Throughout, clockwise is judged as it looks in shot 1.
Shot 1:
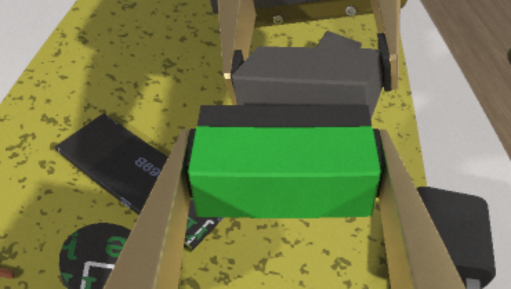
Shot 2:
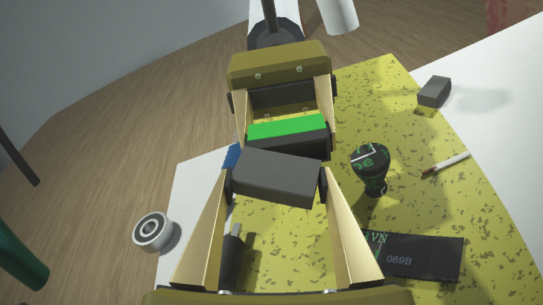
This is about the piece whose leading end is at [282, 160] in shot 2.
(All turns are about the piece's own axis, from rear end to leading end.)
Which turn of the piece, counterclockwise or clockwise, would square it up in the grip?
counterclockwise
